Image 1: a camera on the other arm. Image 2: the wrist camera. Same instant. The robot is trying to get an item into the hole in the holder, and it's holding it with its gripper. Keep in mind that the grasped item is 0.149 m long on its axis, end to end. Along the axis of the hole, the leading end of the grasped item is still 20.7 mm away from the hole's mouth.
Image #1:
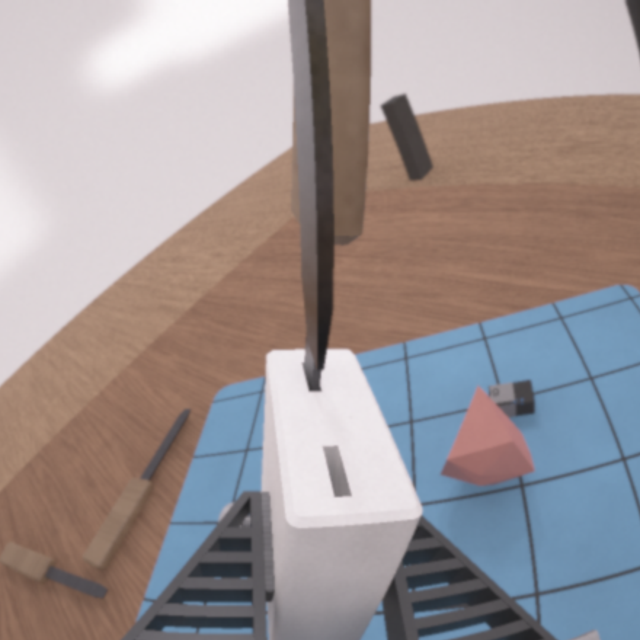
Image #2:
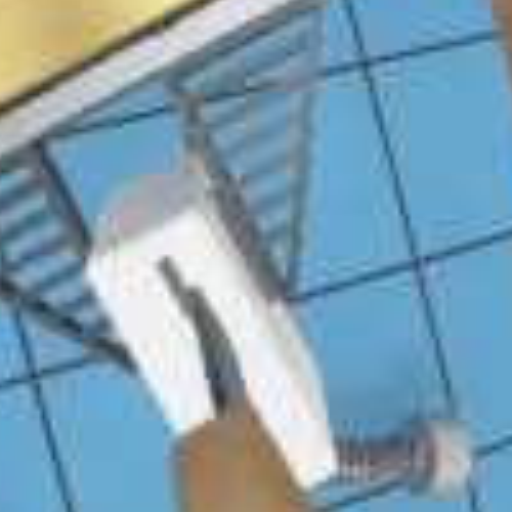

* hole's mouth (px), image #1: (336, 469)
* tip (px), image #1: (315, 355)
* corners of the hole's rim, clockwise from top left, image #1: (322, 445), (338, 445), (352, 496), (334, 497)
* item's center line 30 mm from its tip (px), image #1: (309, 87)
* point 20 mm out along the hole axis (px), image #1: (355, 353)
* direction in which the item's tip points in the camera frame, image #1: [0.07, 0.88, 0.48]
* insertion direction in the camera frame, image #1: [0.00, 0.88, 0.48]
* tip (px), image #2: (207, 305)
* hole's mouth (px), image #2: (179, 290)
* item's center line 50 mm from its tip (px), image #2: (239, 429)
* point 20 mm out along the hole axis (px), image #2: (178, 331)
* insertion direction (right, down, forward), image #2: [0.04, -0.27, 0.96]
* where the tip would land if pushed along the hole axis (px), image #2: (206, 264)
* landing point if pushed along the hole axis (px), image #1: (301, 478)
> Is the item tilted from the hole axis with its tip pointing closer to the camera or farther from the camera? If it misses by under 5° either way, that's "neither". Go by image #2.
neither
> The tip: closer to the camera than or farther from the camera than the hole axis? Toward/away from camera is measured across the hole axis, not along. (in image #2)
closer
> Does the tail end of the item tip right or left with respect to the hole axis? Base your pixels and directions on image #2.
right
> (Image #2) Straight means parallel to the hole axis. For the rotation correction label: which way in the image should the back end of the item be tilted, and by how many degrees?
Left, 3°
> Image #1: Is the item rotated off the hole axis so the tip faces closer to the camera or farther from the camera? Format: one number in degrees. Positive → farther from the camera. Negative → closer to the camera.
1
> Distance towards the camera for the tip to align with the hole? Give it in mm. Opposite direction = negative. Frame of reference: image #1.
-3
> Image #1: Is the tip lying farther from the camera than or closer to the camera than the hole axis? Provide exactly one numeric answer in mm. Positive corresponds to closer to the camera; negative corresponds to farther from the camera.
3
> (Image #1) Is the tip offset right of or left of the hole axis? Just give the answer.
left
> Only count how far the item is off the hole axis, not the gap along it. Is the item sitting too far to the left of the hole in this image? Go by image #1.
Yes
